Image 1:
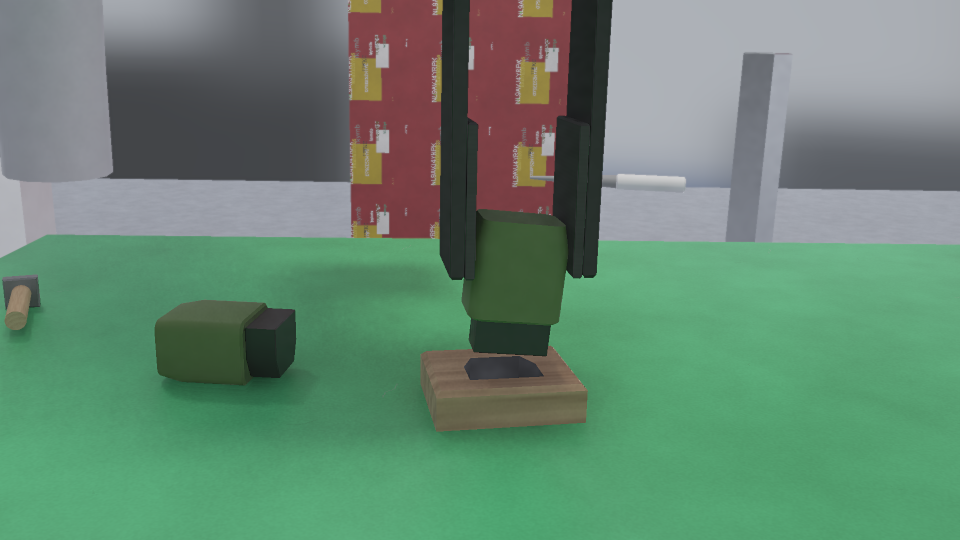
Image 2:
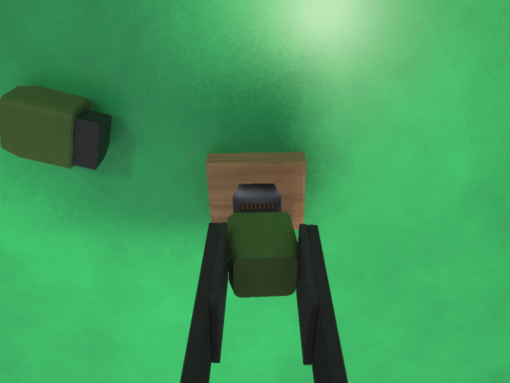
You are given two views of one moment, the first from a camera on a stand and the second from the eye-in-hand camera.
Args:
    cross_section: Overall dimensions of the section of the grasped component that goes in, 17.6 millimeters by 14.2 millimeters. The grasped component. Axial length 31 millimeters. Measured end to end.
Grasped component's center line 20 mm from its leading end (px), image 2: (261, 254)
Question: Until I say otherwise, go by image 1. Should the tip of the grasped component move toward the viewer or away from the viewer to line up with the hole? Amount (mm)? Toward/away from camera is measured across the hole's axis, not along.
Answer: 4 mm away
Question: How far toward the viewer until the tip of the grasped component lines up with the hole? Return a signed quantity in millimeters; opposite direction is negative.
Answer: -4
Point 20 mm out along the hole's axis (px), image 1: (503, 289)
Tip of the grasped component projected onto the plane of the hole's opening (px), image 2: (257, 209)
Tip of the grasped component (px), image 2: (257, 219)
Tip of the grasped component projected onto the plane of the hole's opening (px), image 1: (504, 372)
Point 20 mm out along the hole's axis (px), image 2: (256, 232)
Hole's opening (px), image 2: (257, 200)
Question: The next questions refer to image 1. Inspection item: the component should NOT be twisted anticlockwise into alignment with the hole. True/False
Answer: False
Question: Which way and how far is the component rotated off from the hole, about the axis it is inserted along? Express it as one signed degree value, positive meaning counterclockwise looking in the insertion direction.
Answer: -2°
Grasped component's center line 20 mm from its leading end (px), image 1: (514, 265)
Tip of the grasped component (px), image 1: (505, 344)
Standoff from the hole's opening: 7 mm
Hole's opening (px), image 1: (501, 367)
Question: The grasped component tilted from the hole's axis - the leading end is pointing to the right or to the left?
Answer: Left
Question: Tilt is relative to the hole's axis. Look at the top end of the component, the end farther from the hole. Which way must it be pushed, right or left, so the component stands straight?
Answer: Left
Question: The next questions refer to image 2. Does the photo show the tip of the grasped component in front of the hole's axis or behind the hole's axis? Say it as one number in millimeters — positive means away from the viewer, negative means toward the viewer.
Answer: 4
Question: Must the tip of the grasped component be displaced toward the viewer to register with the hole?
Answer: Yes
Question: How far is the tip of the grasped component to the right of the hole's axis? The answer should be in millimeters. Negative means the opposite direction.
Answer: 0
